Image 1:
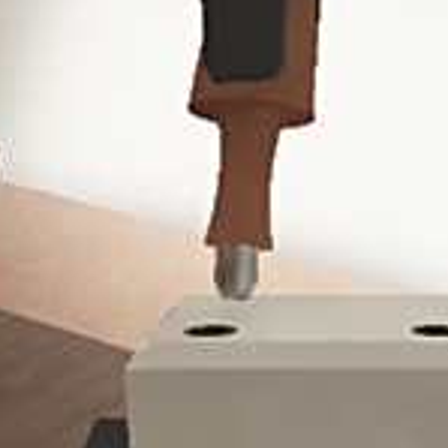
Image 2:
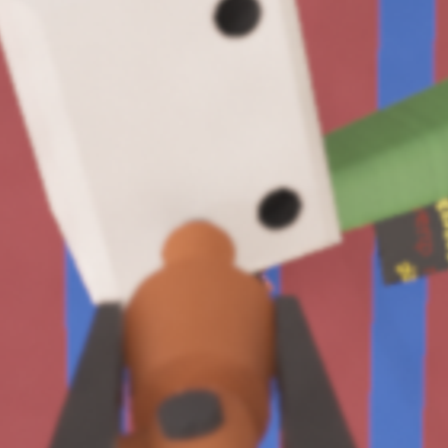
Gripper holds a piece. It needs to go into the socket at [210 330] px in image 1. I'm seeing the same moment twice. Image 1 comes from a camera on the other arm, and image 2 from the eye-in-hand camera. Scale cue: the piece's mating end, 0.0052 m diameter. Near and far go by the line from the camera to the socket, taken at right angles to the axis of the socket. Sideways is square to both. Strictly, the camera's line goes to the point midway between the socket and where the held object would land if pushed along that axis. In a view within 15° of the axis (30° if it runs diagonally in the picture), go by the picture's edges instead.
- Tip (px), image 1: (234, 299)
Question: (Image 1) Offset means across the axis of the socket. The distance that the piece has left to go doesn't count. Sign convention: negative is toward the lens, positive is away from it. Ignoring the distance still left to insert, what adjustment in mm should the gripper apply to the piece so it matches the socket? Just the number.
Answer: -9.6
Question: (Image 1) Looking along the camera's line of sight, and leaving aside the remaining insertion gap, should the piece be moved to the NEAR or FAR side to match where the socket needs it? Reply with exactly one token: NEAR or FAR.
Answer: NEAR
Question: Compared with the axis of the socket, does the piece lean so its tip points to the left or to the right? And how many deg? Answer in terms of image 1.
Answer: 6 degrees left
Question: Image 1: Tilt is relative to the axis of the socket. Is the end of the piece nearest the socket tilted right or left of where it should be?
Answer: left
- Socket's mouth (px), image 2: (279, 209)
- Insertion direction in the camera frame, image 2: [-0.29, -0.44, 0.85]
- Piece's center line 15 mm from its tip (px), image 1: (245, 172)
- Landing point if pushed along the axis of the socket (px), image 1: (234, 311)
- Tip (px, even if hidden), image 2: (198, 230)
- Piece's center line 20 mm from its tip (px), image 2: (199, 317)
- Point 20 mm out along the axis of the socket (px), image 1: (205, 142)
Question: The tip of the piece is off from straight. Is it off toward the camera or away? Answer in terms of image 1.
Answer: toward
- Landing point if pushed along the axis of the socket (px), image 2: (194, 224)
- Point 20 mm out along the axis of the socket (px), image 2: (341, 292)
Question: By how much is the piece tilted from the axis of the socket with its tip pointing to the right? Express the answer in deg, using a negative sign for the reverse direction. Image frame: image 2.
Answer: 12
